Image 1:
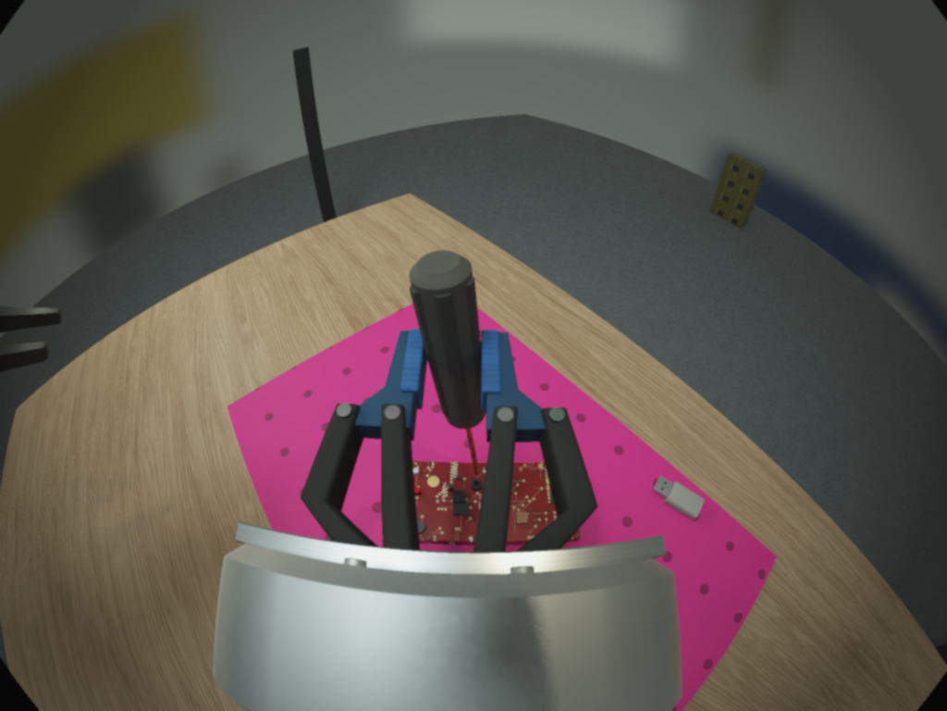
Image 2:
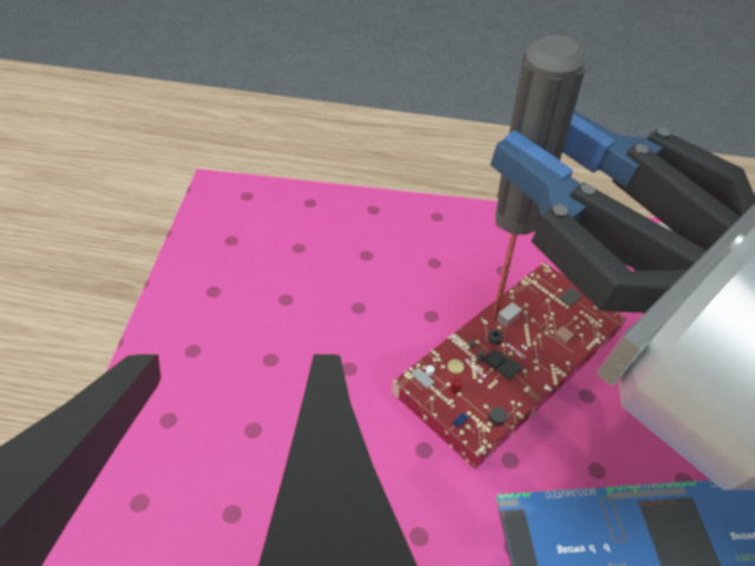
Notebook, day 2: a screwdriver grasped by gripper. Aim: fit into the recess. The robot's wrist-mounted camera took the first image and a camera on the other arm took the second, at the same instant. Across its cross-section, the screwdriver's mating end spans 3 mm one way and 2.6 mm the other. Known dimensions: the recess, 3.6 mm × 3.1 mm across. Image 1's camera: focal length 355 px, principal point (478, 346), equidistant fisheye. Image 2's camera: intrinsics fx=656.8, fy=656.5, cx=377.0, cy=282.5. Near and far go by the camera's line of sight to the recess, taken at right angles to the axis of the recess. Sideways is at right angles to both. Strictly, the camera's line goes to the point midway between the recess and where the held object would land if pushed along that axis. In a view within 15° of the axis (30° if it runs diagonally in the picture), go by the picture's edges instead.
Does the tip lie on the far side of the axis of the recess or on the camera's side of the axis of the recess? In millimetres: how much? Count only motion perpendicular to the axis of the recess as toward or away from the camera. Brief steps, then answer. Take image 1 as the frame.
Image 1: tip at (477, 473), recess at (476, 483)
Image 2: tip at (494, 319), recess at (496, 334)
Let g be the gap along the axis, d the offset away from image 1's camera, and s the offset to the right in image 1
s ≈ 0.1 mm
In image 1 it looks 6.4 mm out along the axis: 0.36 g + 0.93 d = 6.4
In image 2 it looks 6.7 mm out along the axis: 0.63 g + 0.35 d + 0.69 s = 6.7
Solving: g = 8.5 mm, d = 3.6 mm
Final answer: far side, 3.6 mm

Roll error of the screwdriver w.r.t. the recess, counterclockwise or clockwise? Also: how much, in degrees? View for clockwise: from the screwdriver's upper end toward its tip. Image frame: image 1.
Can't tell exactly from this view: probably between 34 deg clockwise and 14 deg counterclockwise. I'd look again from closer, or from another side.

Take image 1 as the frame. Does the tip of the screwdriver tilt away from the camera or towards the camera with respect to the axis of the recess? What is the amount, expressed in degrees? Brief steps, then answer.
If it were straight, the screwdriver would be seen about 23° from end-on
It's seen about 23° from end-on
Its upper end leans 23 - 23 = 0°
Final answer: 0 deg

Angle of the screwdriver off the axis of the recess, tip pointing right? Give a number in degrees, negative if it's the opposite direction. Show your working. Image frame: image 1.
Tip at (477, 473)
50 mm back along its center line: (469, 433)
If it were straight, that would be at (478, 433)
The difference has a component of 8.8 px left
At about 2.07 px/mm, that's 8.8 / 2.07 = 4.3 mm
Its upper end leans asin(4.3 / 50) = 5° that way, so its tip points right
Final answer: 5
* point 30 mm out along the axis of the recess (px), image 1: (477, 464)
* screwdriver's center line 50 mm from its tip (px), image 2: (510, 251)
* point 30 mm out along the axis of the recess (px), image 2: (509, 294)
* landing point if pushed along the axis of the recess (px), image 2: (491, 329)
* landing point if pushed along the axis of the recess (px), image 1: (476, 478)

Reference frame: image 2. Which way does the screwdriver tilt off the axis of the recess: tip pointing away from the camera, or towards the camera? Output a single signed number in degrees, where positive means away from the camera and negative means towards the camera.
4

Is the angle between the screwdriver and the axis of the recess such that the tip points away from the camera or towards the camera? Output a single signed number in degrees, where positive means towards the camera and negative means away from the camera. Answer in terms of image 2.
-4

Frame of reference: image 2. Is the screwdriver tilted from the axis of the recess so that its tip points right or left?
right

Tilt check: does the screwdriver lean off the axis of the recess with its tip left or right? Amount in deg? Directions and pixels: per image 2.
right, 2 deg
